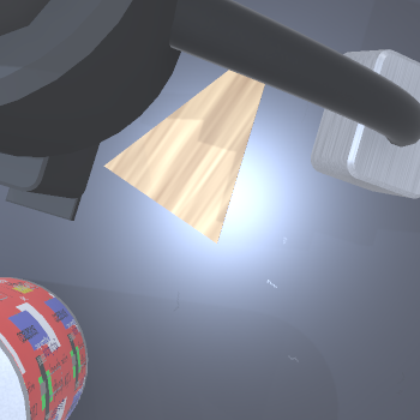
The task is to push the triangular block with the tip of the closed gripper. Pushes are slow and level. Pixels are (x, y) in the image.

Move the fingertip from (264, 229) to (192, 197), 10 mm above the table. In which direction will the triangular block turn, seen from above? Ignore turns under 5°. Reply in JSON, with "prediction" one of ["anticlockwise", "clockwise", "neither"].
{"prediction": "clockwise"}
